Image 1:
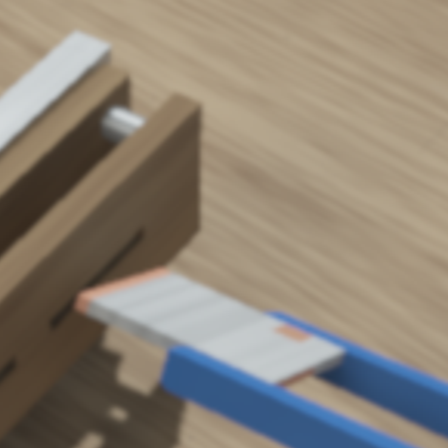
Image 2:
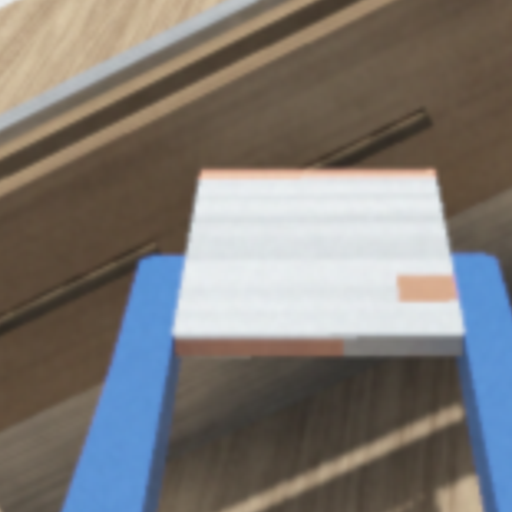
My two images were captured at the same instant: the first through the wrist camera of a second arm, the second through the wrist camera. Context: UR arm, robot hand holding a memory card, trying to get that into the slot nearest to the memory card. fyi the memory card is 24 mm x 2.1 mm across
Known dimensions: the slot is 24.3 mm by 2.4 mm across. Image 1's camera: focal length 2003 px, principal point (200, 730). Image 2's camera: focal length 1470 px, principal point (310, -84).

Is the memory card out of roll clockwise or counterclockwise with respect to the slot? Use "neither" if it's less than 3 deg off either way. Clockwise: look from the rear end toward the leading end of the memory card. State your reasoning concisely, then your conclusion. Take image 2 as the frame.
Across its leading end, its midline runs from (201, 180) to (433, 178)
Matched to the slot, that would run from (215, 229) to (421, 129)
So it's rolled about 27° clockwise
Final answer: Clockwise

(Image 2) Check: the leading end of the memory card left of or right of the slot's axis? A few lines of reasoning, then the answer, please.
Leading end at (317, 179), slot at (326, 166)
Gap along the axis ≈ 4.3 mm
Pushed straight in, it lands at (317, 162)
Its miss has a component of 9.0 px left
Scale that way ≈ 9.4 px/mm
Offset = 9.0 / 9.4 = 1.0 mm
Final answer: Left
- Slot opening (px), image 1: (97, 278)
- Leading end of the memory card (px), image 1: (119, 287)
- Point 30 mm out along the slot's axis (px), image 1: (272, 357)
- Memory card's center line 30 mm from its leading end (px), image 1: (295, 367)
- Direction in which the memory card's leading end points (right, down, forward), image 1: [-0.84, -0.44, 0.30]
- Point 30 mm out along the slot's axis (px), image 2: (329, 311)
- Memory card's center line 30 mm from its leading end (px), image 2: (318, 333)
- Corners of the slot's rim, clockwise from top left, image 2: (220, 205), (423, 106), (434, 125), (231, 224)
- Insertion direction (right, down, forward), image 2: [0.00, -0.25, 0.97]
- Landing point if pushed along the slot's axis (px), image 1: (95, 276)
